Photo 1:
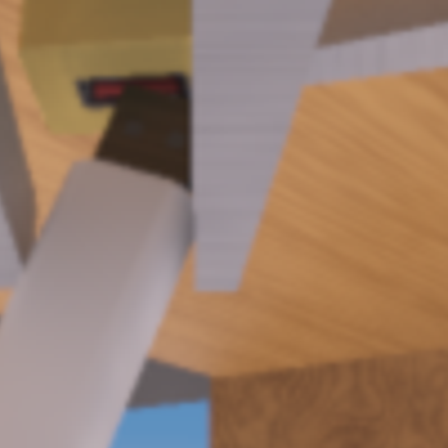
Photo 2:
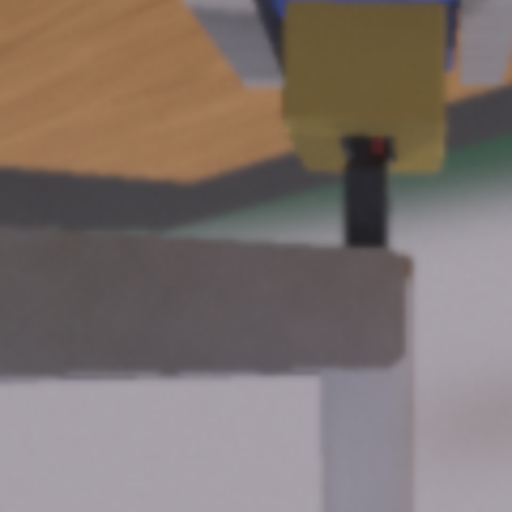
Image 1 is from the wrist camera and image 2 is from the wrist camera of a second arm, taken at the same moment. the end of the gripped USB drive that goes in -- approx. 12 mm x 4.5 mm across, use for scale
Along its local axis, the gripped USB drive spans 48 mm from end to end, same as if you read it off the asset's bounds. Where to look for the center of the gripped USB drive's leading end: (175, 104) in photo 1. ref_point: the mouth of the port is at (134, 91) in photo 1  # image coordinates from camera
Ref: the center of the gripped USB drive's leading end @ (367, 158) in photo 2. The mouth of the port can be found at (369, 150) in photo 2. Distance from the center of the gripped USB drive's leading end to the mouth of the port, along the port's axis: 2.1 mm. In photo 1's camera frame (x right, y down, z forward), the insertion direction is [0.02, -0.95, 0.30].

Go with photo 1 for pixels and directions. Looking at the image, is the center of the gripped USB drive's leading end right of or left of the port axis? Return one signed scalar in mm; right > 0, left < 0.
5

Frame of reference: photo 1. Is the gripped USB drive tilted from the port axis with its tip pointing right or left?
Right

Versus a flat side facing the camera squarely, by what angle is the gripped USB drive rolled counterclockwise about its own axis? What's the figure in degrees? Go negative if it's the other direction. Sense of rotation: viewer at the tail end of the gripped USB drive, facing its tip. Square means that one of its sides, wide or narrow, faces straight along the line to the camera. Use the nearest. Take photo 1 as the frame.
21

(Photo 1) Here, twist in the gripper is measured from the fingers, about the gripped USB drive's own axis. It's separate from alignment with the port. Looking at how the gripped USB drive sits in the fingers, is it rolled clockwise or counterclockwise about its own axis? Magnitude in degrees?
7° counterclockwise

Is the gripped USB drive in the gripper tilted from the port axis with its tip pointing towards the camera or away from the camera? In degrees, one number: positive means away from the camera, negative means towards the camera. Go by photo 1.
-4

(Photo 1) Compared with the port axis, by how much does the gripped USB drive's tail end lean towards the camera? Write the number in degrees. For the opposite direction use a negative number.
-4

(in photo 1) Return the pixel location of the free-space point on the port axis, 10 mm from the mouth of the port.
(131, 165)

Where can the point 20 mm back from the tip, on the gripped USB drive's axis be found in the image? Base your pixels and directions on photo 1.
(111, 252)

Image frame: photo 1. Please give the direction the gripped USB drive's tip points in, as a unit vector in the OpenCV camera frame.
[0.36, -0.90, 0.24]

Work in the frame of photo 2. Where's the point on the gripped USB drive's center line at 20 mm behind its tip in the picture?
(368, 335)

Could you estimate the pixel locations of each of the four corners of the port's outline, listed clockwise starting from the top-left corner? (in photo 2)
(344, 136), (388, 137), (391, 162), (351, 161)

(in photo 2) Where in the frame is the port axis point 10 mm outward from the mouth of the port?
(367, 236)

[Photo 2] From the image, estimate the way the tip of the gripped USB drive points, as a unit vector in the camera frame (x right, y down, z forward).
[0.01, -0.98, -0.17]

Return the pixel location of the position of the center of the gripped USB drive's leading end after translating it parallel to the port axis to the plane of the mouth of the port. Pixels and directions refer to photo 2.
(367, 139)

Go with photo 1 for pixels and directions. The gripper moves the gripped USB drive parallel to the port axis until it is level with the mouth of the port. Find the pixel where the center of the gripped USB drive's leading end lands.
(175, 89)
